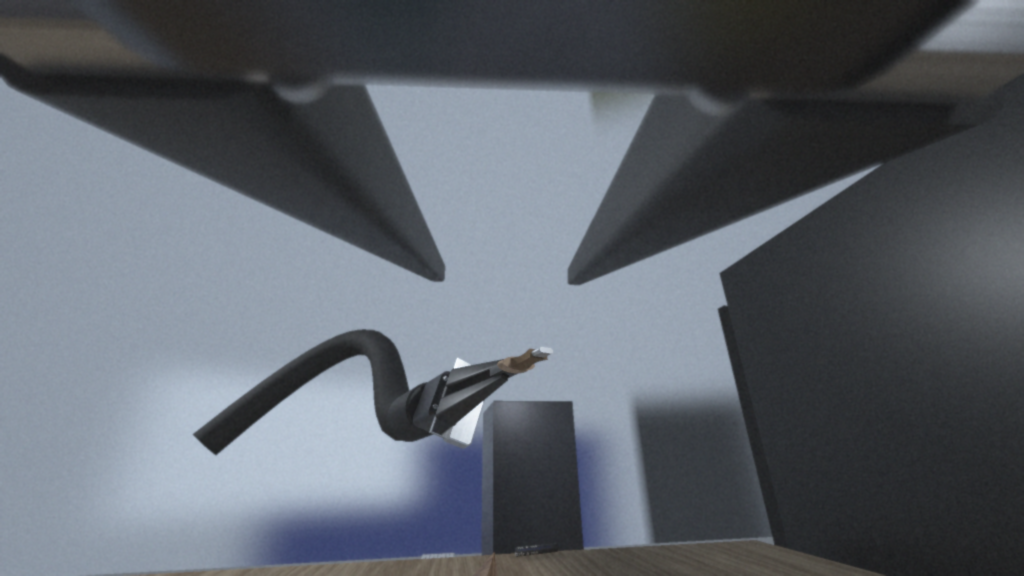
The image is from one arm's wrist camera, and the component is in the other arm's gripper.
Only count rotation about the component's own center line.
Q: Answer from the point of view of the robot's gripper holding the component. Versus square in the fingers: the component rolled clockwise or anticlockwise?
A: Clockwise
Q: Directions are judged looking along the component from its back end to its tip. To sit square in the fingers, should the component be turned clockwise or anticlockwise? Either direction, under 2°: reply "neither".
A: Anticlockwise
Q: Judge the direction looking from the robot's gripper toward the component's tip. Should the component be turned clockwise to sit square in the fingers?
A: No
